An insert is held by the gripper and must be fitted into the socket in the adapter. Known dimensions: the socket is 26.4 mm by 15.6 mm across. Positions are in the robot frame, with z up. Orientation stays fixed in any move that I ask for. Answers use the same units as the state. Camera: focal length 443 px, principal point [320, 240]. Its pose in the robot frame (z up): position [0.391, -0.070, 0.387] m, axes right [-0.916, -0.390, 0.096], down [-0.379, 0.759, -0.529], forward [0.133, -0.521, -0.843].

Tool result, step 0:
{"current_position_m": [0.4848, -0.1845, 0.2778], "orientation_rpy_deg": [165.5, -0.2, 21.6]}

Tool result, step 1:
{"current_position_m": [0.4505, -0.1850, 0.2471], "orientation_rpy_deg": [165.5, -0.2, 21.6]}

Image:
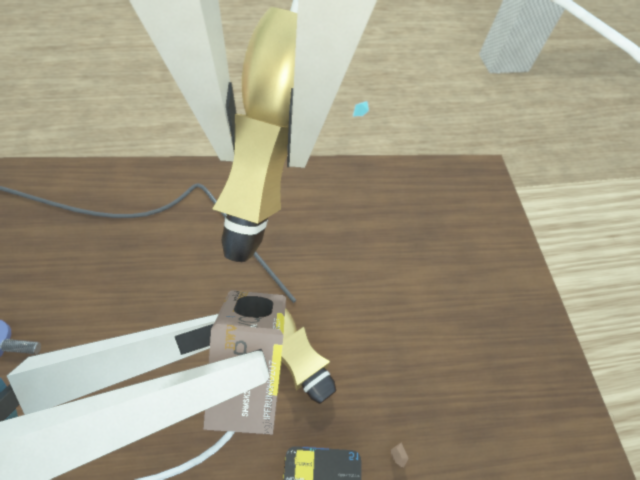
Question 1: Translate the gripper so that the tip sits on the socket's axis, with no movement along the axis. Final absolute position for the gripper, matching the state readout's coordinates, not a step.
[0.4389, -0.1809, 0.2553]

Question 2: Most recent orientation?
[165.5, -0.2, 21.6]
